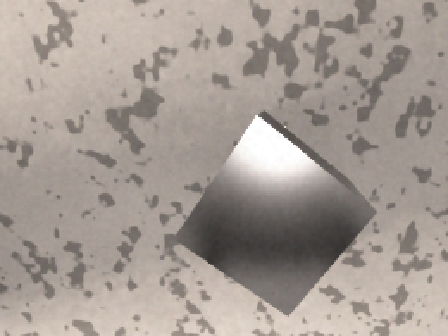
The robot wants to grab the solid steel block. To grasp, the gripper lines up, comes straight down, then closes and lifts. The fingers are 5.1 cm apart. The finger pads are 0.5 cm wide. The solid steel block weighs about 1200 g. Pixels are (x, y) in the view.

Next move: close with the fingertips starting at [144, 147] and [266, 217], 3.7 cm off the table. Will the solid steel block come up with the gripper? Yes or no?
No
